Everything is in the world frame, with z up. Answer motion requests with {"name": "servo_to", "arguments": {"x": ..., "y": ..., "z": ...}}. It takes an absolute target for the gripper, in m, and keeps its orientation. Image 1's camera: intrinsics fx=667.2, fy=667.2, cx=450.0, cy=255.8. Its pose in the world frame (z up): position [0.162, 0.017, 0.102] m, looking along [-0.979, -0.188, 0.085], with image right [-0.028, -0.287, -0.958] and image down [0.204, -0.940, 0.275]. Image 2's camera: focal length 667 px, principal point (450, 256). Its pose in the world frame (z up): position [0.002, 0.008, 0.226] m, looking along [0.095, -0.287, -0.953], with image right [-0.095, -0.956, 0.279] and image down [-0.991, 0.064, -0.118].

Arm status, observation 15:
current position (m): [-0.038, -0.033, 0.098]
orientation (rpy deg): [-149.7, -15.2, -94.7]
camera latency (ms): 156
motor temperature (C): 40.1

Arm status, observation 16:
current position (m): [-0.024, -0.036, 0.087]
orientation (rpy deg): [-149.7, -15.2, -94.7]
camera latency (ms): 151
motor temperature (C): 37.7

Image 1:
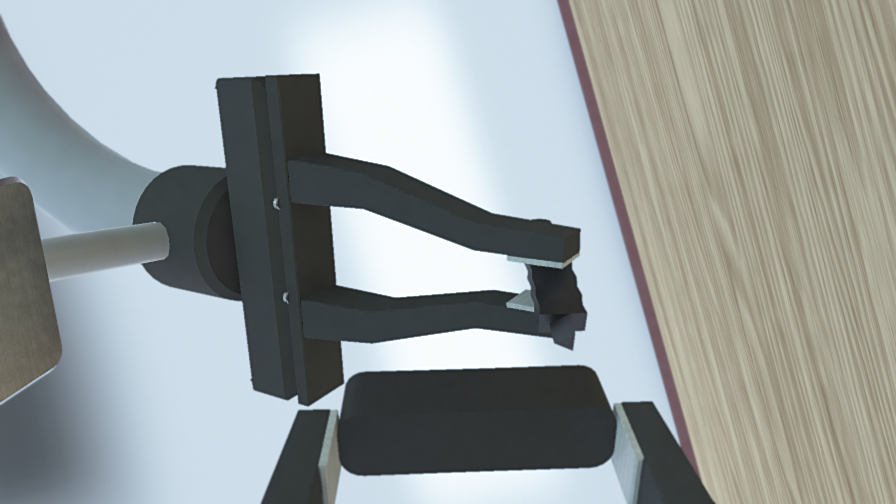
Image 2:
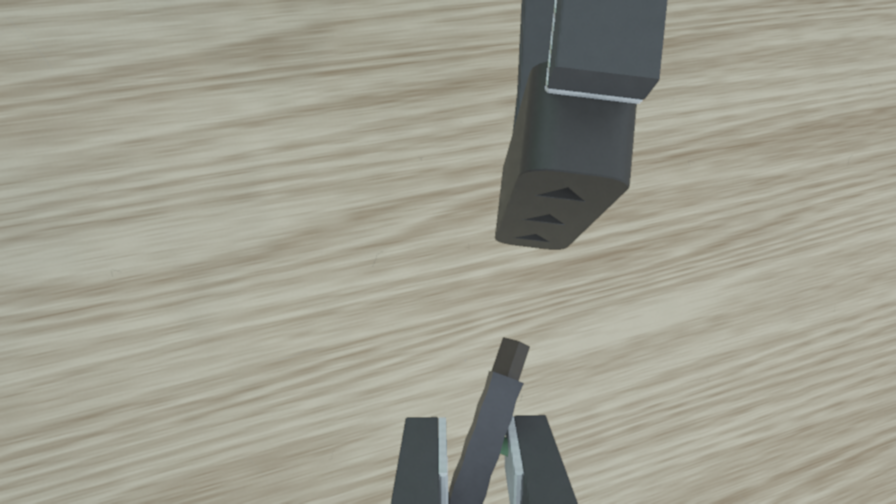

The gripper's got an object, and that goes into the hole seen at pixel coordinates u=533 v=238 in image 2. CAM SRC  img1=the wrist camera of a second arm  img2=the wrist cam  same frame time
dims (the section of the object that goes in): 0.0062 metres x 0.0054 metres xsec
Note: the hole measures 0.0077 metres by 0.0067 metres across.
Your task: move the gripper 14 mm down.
{"name": "servo_to", "arguments": {"x": -0.024, "y": -0.036, "z": 0.073}}
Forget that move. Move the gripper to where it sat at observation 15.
{"name": "servo_to", "arguments": {"x": -0.038, "y": -0.033, "z": 0.098}}
